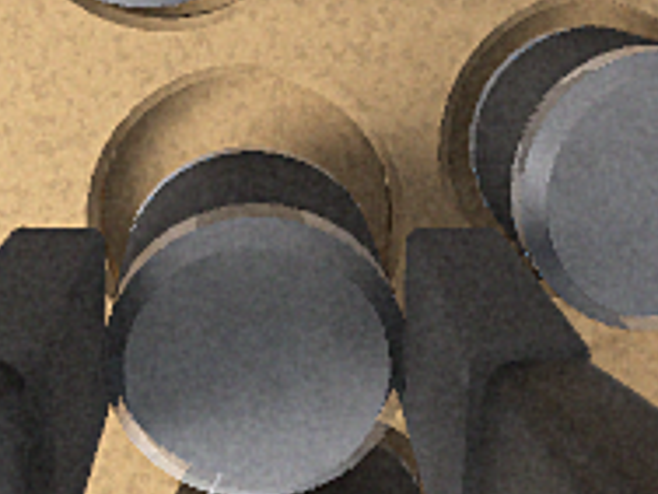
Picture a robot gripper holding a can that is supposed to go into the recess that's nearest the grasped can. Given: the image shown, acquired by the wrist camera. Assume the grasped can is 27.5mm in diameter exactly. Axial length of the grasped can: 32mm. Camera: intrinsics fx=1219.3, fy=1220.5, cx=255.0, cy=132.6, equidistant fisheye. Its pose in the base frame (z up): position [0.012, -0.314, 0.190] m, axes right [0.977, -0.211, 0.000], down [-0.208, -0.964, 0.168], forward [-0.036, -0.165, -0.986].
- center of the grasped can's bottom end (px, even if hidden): (249, 260)
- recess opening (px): (245, 223)
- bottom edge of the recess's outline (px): (245, 363)
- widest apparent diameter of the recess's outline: 296 px
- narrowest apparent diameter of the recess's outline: 285 px
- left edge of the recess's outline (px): (97, 223)
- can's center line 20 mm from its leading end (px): (253, 324)
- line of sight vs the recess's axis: 14.0°
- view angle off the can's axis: 18.2°
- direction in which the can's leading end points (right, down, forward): [-0.02, -0.21, 0.98]
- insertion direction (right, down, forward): [0.00, -0.17, 0.99]
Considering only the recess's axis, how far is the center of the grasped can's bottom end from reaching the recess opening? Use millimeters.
Unclear from nearly end-on: roughly 0 to 8 mm. A look from the side would help.
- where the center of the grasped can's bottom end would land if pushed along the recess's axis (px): (249, 259)
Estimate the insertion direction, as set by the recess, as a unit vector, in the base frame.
[0.00, 0.00, -1.00]
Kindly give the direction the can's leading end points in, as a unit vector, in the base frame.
[-0.02, 0.05, -1.00]
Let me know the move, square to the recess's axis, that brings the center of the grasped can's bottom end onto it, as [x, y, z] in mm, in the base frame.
[0.4, 4.1, 0.0]
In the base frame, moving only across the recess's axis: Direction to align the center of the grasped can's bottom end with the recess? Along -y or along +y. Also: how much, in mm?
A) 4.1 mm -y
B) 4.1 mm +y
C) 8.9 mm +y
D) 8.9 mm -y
B
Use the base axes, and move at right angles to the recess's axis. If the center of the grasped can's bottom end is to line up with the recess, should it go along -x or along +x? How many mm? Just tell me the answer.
0.4 mm +x
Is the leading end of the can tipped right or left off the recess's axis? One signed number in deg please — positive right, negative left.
-1.4
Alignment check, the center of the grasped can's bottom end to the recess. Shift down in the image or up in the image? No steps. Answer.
up
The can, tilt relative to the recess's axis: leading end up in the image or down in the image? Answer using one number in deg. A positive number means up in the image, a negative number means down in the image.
2.4
